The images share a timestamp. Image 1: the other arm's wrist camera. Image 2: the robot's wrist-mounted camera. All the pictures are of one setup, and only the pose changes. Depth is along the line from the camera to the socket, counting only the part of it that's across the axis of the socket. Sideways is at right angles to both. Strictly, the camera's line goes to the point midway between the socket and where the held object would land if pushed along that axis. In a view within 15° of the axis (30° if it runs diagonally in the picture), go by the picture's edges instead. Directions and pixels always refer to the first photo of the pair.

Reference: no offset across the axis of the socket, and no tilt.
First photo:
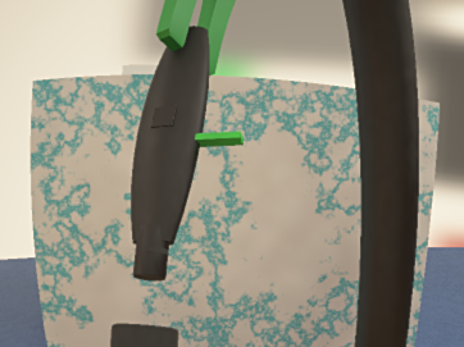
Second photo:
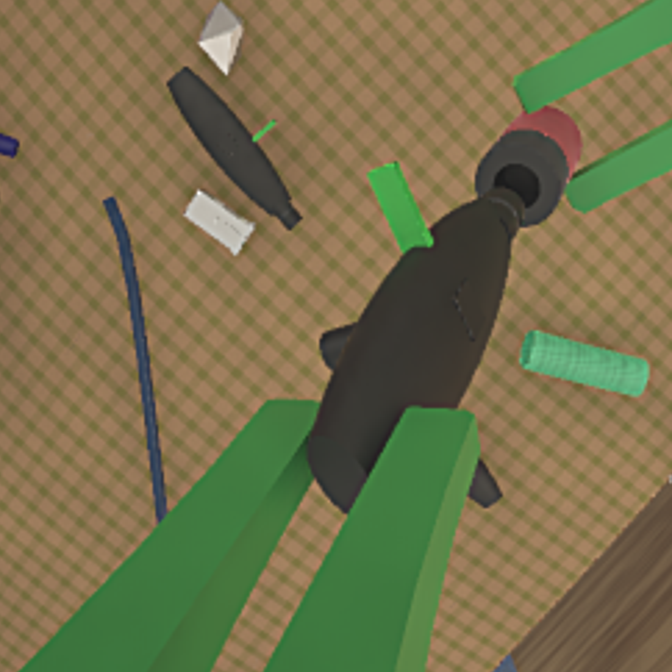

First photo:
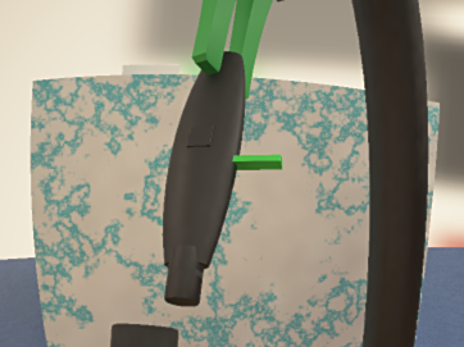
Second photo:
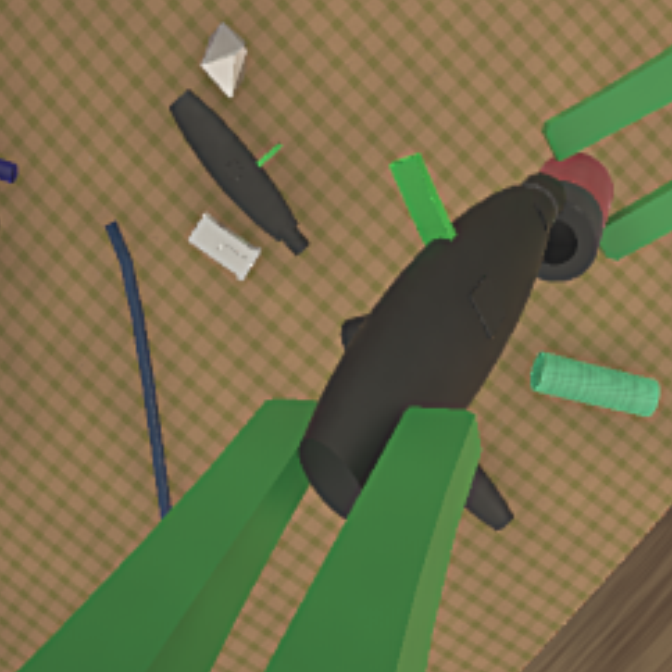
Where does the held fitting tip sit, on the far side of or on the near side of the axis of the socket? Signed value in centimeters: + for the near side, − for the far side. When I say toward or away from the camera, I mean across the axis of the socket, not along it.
0.63
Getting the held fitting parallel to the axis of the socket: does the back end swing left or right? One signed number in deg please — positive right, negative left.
-3
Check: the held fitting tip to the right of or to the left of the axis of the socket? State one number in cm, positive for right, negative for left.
0.70
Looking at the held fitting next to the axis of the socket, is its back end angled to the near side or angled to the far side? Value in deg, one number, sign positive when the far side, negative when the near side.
7
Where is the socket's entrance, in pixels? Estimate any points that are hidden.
(145, 327)

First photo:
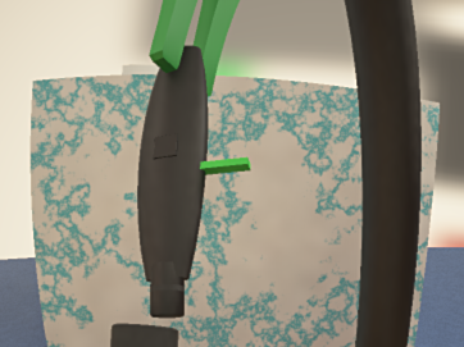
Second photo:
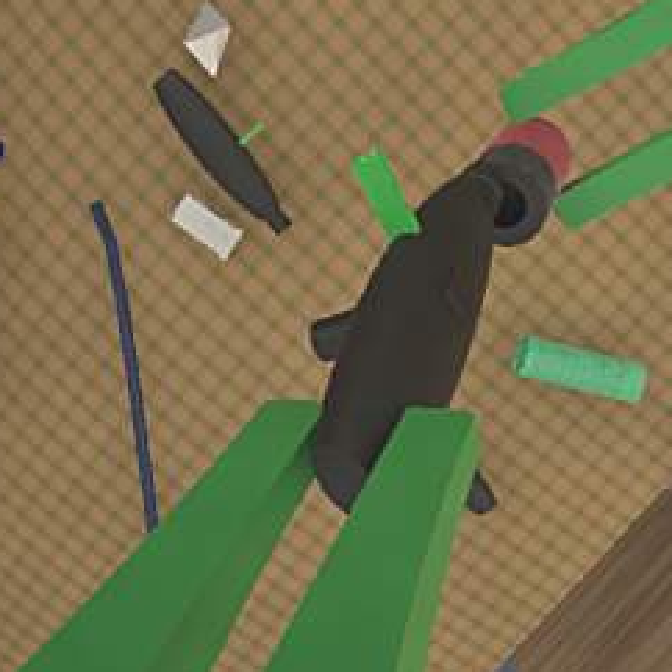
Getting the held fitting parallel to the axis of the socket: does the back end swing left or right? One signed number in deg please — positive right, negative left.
4
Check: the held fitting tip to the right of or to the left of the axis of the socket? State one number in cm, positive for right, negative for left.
0.44
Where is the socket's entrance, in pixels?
(145, 327)

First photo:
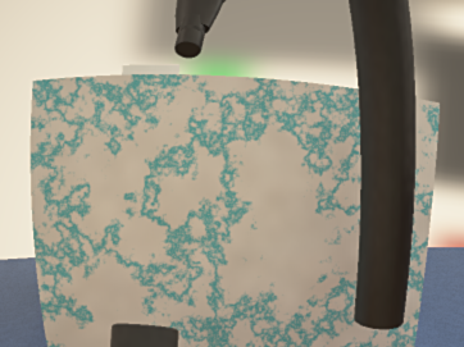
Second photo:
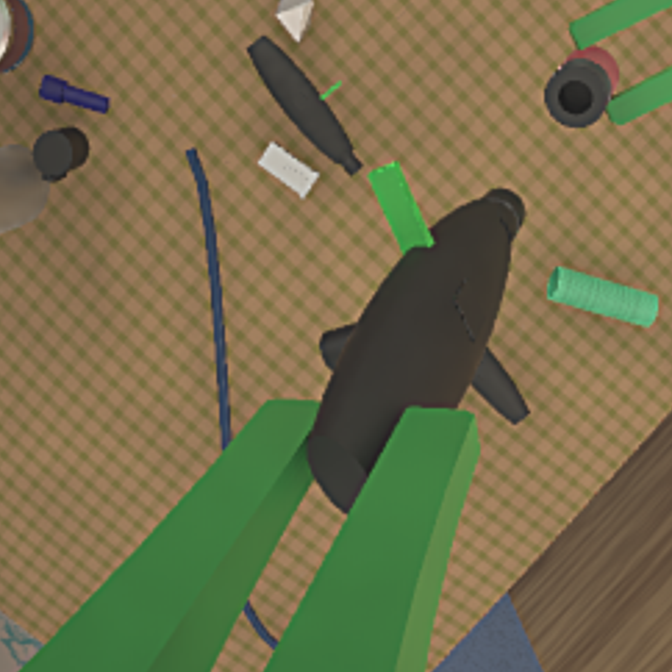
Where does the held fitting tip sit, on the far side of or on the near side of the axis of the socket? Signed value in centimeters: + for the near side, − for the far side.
0.00
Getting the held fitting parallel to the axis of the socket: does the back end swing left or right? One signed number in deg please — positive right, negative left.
0
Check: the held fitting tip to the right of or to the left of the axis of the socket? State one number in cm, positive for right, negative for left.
0.02
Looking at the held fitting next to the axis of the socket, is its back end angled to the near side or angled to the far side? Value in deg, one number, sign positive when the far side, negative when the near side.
0
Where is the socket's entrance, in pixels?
(145, 327)

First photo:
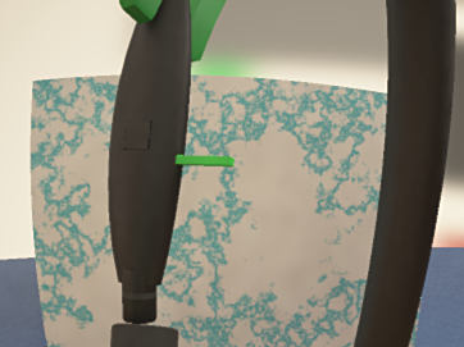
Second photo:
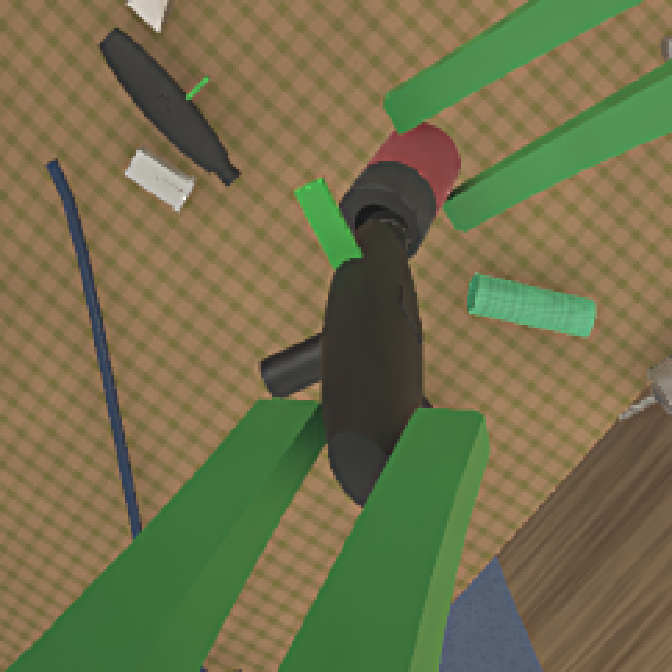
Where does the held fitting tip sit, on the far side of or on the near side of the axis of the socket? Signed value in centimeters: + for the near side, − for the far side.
0.12
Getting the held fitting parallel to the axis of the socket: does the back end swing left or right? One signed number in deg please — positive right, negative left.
5
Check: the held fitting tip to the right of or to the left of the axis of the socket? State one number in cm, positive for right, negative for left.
-0.13
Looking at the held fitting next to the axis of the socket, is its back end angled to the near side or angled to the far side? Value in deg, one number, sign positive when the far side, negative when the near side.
-20
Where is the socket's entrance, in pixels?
(145, 327)

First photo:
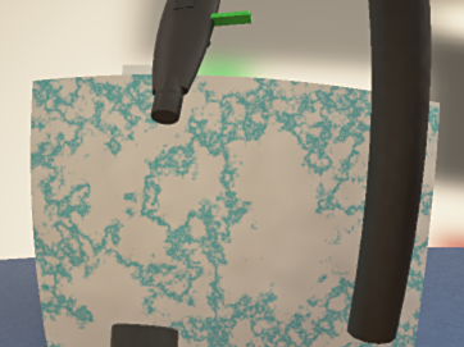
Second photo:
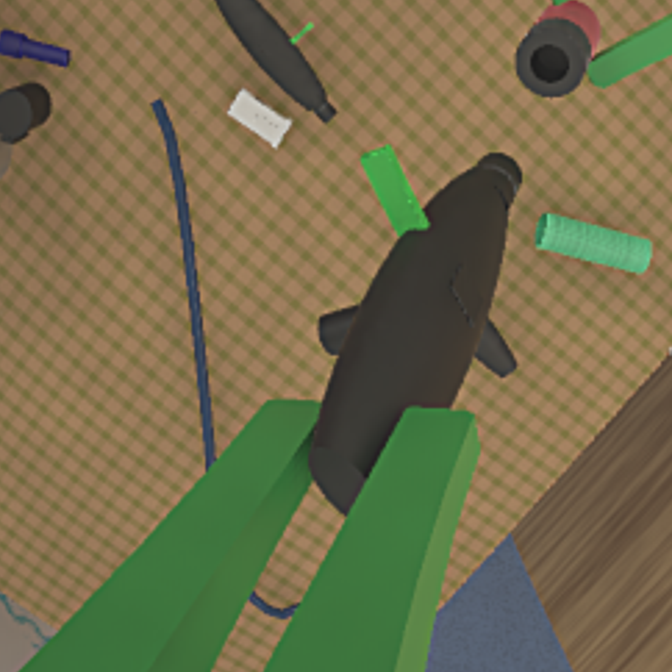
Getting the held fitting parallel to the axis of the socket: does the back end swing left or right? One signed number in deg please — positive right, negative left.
0
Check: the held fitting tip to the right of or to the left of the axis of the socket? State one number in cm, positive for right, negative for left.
-0.18
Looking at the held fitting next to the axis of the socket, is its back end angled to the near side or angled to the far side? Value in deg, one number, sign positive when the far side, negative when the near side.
0
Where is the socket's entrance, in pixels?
(145, 327)
